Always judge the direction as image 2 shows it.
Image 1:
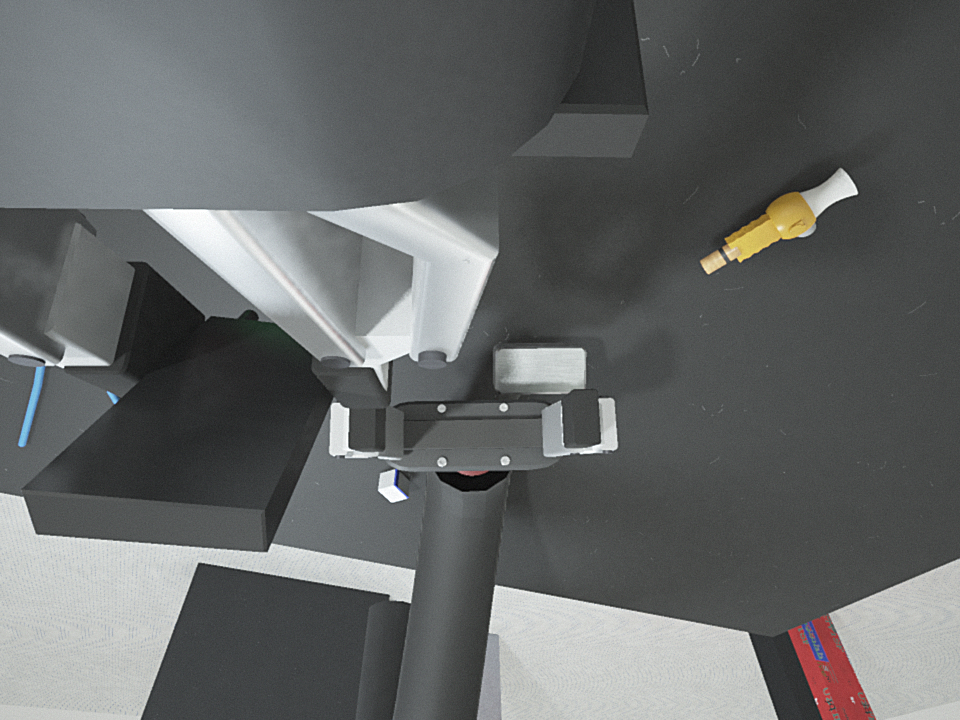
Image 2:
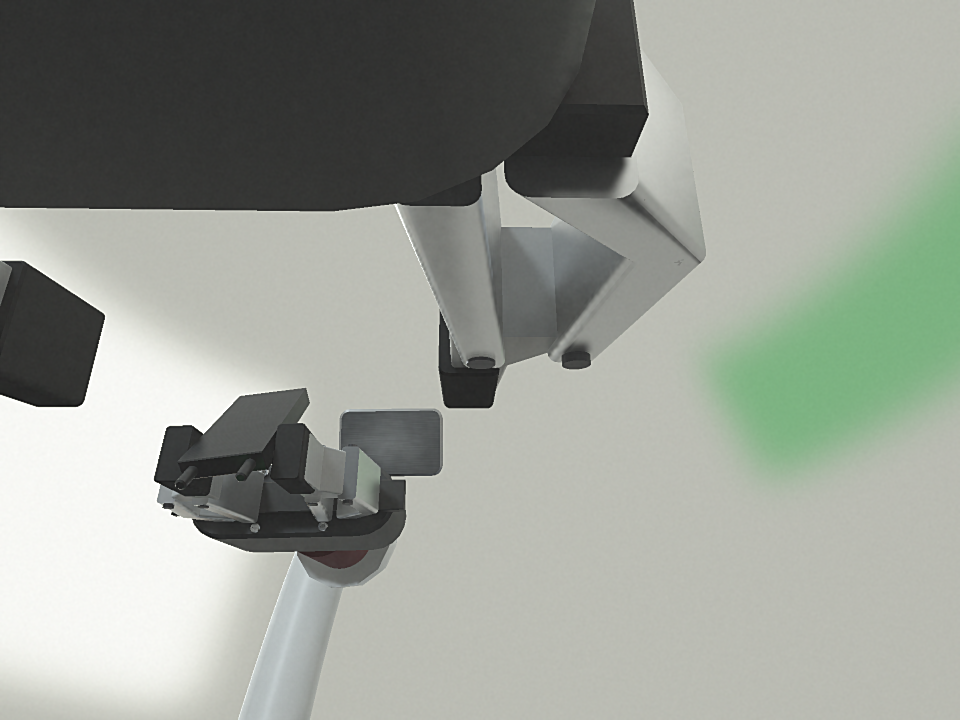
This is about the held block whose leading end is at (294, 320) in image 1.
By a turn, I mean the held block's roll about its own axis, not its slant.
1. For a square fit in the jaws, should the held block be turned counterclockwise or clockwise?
Clockwise
